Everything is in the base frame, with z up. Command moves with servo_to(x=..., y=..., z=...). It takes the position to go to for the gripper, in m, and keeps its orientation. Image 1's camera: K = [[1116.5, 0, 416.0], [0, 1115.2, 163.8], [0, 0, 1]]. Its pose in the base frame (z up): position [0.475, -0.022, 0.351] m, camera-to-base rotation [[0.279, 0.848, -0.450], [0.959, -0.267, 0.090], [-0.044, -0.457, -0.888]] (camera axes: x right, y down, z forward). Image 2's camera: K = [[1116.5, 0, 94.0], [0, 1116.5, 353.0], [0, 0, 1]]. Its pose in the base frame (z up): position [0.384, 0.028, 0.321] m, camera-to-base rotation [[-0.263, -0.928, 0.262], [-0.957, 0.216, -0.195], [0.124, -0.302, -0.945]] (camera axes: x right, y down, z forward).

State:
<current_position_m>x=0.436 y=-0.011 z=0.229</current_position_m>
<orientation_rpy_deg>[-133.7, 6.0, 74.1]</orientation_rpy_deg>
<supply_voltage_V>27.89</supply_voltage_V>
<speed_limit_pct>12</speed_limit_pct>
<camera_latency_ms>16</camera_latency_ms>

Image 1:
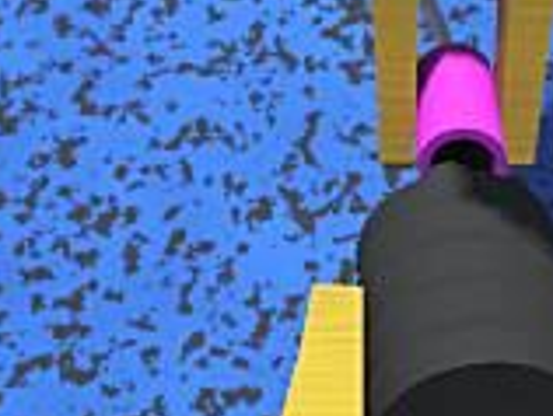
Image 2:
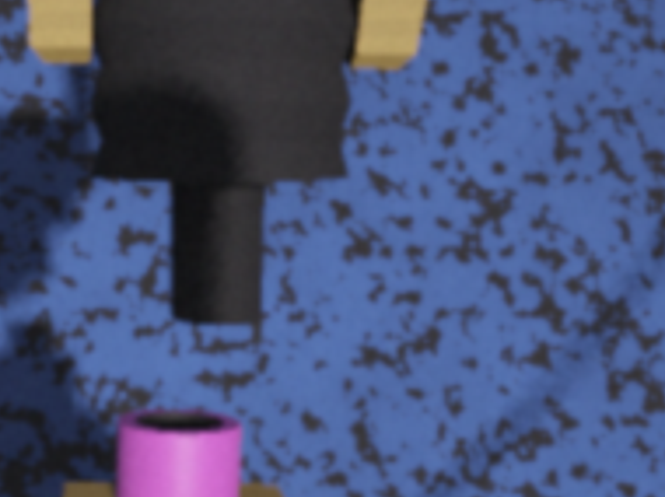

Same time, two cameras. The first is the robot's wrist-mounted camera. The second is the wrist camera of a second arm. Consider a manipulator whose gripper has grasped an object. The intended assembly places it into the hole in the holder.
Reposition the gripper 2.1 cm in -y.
servo_to(x=0.436, y=-0.032, z=0.229)

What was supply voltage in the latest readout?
27.89 V
